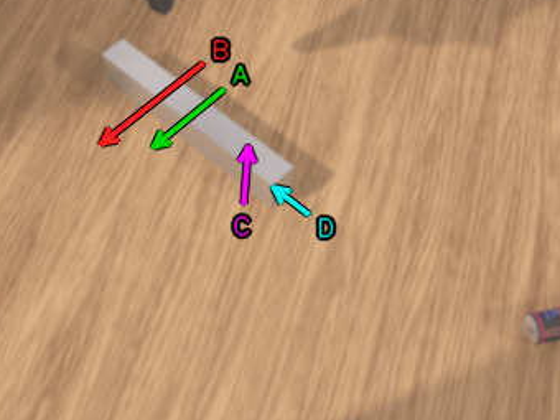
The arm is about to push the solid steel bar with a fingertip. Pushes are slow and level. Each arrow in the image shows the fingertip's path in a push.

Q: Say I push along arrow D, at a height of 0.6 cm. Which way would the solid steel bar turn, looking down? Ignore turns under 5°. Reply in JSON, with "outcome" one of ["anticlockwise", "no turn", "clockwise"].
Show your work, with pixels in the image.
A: The push goes from (307, 213) to (274, 188).
In the image, it goes mostly left.
The center of mass is at (194, 120). Projected to the push's height, it's at (195, 126).
The push's line passes through the center of mass.
Pushing left, through the center of mass, slides it with almost no turn.
Answer: {"outcome": "no turn"}
